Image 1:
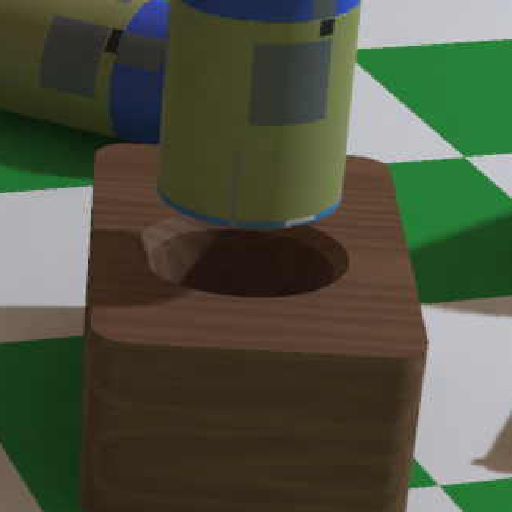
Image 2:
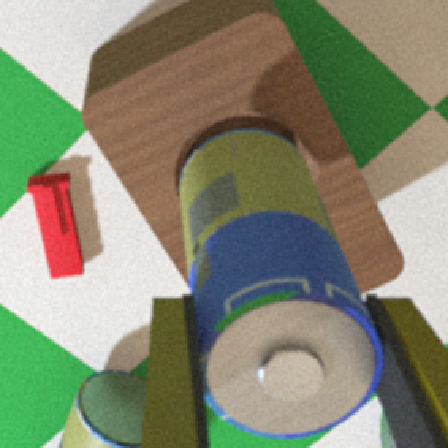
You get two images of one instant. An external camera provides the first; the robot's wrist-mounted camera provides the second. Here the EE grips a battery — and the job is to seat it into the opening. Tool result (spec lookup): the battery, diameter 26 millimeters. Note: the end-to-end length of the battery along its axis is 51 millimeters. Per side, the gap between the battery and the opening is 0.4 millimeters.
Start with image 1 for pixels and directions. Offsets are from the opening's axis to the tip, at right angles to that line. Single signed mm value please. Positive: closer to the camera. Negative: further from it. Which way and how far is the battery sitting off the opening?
4
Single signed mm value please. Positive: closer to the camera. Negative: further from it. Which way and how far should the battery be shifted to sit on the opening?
-4
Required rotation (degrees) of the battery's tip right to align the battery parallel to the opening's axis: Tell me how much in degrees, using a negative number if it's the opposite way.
-1
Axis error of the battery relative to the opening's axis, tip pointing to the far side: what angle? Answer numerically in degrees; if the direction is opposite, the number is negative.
0
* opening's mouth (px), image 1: (242, 253)
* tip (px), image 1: (248, 193)
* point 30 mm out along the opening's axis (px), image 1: (261, 54)
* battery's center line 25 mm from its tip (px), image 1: (262, 23)
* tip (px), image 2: (245, 186)
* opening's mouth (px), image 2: (246, 175)
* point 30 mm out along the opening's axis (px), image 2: (267, 261)
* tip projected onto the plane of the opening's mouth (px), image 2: (238, 160)
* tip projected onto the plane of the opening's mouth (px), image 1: (241, 264)
